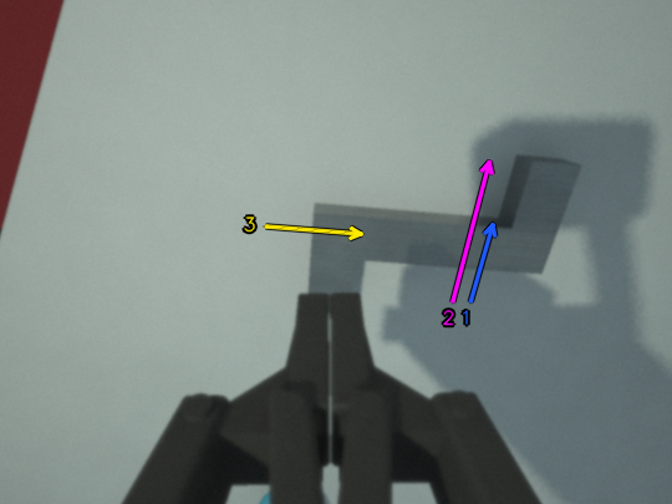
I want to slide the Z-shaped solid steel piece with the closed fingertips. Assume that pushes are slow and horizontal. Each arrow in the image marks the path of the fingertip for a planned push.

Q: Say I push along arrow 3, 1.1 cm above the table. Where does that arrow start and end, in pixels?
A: From [266, 226] to [360, 233]

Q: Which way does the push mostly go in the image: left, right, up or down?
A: right

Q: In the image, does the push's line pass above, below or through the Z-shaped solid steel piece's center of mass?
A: Through it

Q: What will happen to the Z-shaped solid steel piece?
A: It slides along with almost no turn.
